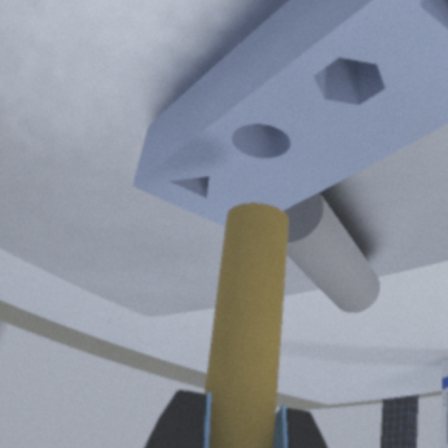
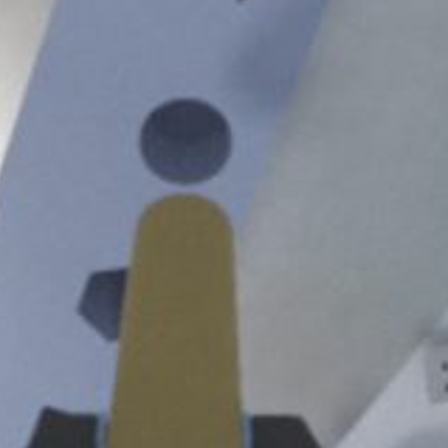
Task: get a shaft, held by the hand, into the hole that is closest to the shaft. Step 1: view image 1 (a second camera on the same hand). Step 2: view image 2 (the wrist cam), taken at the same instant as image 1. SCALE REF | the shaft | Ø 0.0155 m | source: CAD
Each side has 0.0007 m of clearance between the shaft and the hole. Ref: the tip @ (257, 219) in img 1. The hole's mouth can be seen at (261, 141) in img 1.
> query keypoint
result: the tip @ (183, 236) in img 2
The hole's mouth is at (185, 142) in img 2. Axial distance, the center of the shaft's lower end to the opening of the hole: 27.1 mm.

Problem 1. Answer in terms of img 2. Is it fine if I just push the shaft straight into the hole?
No. Tilt the shaft's back end 3 degrees towards the camera, pivoting on its tip. Shift the shaft 0.006 m towards the camera. Then guide it straight in.

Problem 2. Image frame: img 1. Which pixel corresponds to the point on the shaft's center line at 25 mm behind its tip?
(248, 313)

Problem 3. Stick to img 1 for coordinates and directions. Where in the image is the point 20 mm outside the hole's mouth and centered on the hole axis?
(253, 203)

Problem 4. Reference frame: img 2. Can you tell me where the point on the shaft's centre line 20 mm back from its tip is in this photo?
(180, 304)

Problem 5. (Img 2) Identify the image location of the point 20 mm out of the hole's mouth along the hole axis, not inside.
(185, 185)

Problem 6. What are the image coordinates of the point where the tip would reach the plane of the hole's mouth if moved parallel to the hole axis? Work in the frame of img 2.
(184, 172)

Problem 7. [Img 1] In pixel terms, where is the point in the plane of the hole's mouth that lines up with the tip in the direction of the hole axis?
(268, 131)

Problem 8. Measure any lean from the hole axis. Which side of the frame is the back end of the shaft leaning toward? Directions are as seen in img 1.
Right

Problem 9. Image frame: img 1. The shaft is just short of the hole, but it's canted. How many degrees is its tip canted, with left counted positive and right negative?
+2°
